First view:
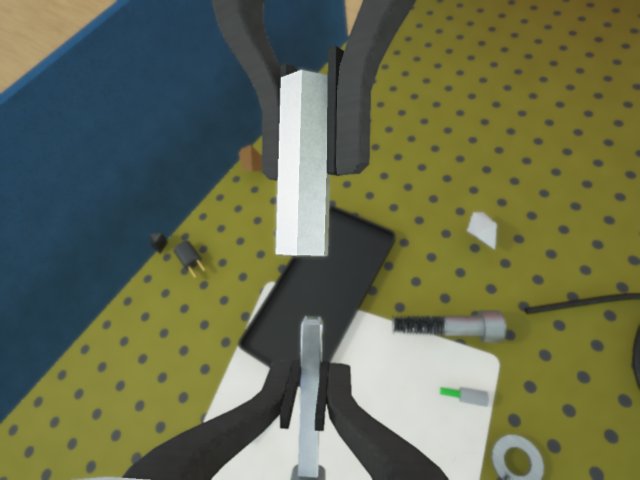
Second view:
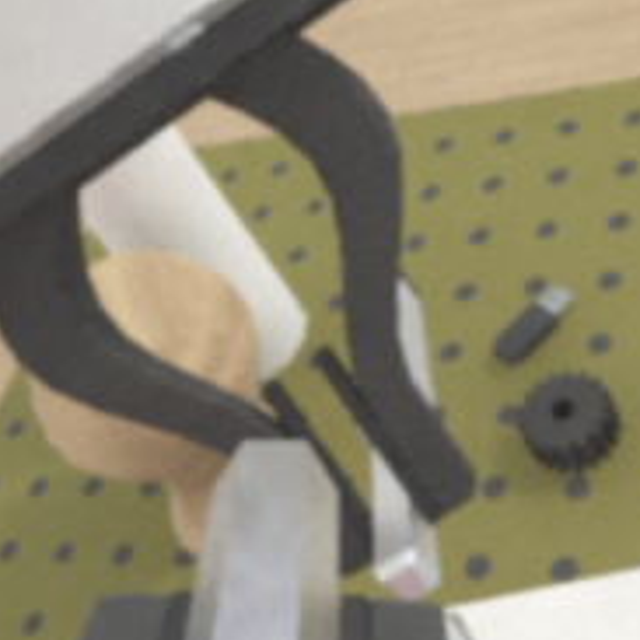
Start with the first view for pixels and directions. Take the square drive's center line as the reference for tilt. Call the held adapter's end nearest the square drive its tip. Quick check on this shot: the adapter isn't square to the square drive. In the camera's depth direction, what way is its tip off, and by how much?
Toward the camera, 2.7°
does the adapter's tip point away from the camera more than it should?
no
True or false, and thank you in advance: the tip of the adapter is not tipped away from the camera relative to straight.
True
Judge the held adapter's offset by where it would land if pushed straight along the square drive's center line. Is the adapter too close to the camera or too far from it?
Too close
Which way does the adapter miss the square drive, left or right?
left
